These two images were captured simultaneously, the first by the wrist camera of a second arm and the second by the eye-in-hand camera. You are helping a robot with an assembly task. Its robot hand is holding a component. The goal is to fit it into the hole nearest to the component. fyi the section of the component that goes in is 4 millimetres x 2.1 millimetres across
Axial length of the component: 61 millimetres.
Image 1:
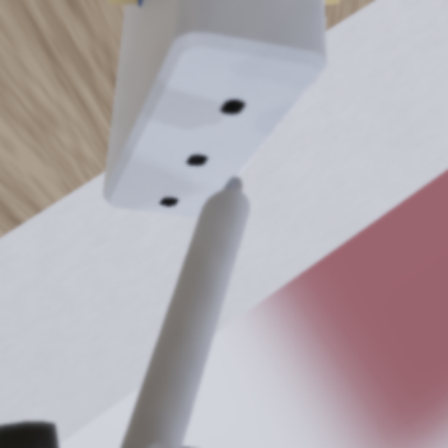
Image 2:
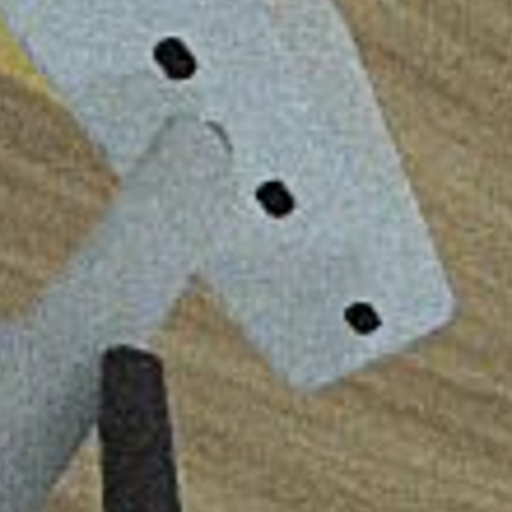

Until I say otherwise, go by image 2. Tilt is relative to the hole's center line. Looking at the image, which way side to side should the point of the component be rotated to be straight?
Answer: Left

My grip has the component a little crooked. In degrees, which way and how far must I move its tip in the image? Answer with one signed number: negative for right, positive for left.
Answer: 22.9°

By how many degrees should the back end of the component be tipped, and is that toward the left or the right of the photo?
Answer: 22.9°, toward the right.

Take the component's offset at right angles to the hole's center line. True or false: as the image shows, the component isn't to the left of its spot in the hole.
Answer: True

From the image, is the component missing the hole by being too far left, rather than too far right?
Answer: No

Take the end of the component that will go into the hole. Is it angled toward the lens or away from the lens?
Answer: Away from the lens

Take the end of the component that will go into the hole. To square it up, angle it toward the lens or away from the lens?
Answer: Toward the lens

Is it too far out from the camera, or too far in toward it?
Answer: Too far out from the camera, 2.4 mm.
